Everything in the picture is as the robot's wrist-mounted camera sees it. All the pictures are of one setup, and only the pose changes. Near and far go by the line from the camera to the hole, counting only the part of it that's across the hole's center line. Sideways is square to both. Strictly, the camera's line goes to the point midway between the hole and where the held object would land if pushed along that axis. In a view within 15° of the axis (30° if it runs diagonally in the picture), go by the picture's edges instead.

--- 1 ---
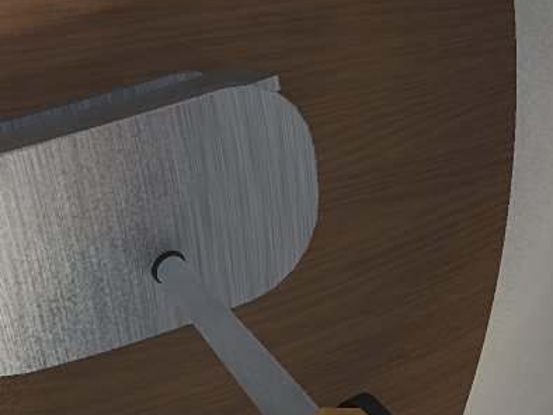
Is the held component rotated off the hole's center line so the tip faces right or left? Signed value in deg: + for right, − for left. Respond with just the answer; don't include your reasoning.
0
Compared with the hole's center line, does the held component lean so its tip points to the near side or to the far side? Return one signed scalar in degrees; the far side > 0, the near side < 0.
0
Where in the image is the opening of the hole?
(168, 267)
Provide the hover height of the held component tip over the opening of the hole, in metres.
0.001 m

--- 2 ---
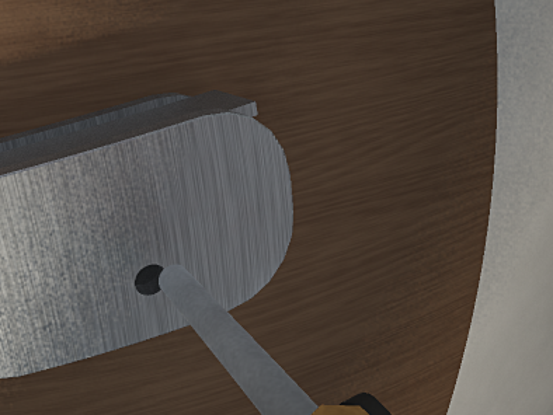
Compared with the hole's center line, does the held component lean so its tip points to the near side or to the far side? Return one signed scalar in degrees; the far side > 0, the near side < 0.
2
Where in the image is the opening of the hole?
(150, 280)
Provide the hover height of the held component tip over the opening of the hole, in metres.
0.010 m

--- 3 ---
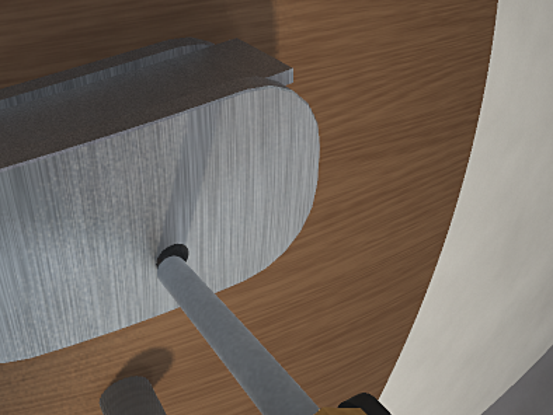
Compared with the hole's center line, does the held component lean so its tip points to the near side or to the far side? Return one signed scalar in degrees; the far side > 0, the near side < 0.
15
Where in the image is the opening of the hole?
(172, 258)
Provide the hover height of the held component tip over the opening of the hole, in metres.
0.003 m

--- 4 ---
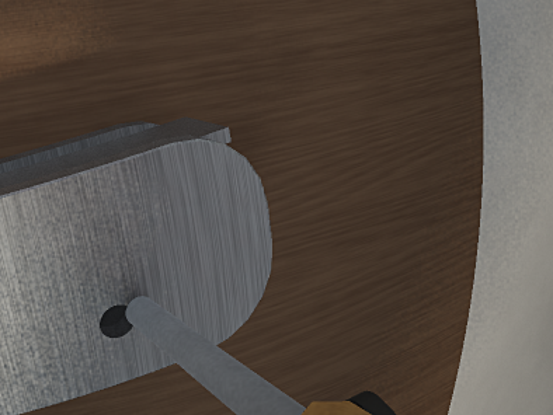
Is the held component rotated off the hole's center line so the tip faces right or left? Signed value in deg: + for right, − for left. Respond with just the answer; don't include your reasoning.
-5
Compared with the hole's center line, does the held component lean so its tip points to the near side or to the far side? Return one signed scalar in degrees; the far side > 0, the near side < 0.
2
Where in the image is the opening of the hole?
(117, 321)
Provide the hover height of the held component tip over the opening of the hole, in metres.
0.000 m

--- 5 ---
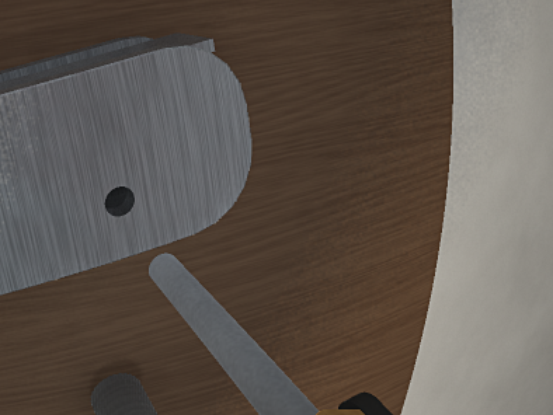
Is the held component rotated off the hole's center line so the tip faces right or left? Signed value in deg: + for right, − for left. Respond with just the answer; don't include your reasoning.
0
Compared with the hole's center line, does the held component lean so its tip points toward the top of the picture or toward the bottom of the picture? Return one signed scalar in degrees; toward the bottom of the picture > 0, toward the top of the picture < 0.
1
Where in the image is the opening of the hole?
(119, 201)
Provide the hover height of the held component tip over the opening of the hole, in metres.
0.026 m

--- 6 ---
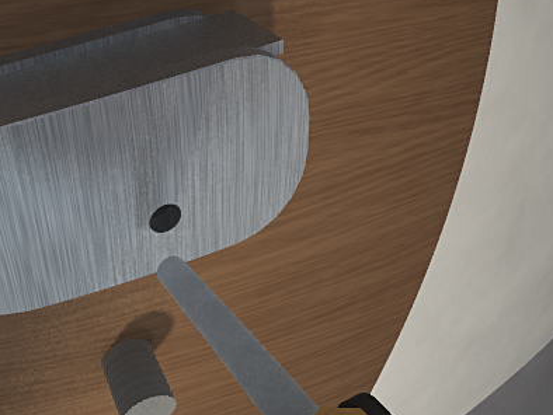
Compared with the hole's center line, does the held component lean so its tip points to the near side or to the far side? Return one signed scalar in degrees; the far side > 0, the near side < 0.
16
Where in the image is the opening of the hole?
(165, 218)
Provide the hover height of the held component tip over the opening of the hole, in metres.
0.012 m
